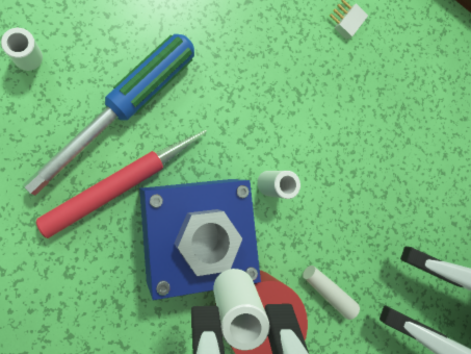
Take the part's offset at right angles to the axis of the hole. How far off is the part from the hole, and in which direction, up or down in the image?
10.7 mm down
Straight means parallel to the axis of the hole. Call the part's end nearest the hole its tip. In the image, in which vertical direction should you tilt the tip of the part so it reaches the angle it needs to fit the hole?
Down
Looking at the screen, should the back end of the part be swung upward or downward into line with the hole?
upward
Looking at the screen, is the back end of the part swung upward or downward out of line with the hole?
downward
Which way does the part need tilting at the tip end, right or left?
Left
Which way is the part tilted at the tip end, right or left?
Right
